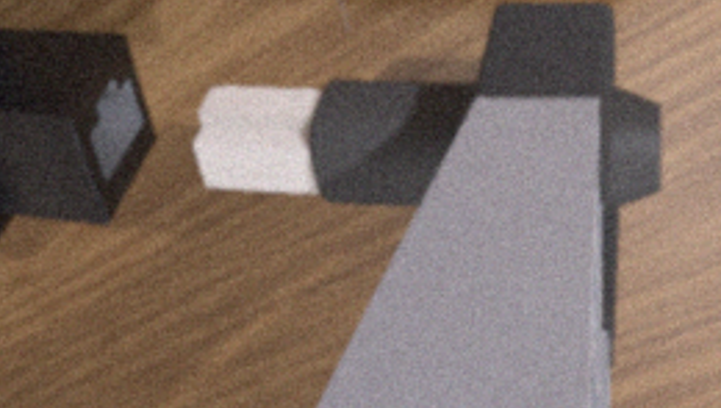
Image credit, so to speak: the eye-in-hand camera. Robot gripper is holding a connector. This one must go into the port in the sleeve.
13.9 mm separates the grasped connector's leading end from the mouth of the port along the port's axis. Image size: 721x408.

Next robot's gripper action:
It's lined up and straight, so slide it straight in.
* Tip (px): [213, 135]
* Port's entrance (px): [117, 128]
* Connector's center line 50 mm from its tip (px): [621, 147]
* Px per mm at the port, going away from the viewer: 3.7
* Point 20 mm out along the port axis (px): [259, 137]
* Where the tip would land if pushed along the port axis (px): [117, 129]
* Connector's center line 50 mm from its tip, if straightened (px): [621, 149]
